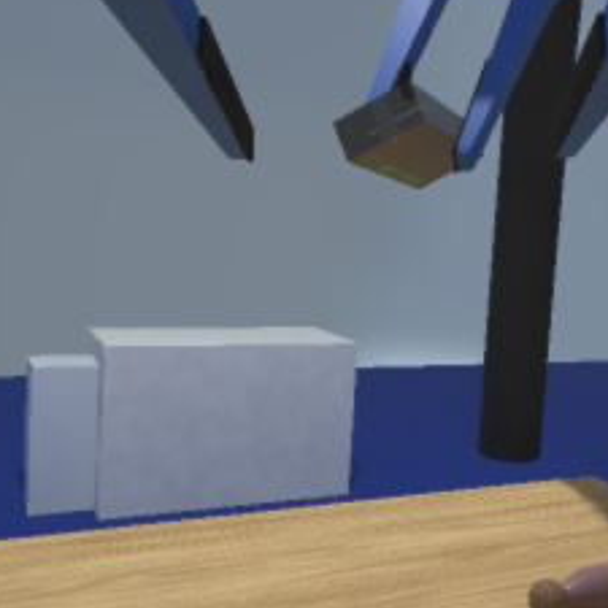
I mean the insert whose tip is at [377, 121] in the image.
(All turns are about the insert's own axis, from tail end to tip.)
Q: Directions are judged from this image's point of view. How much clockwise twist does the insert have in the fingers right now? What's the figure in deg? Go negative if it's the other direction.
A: -28.5
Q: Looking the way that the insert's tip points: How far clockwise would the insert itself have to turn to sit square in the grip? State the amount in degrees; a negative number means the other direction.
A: -28.5
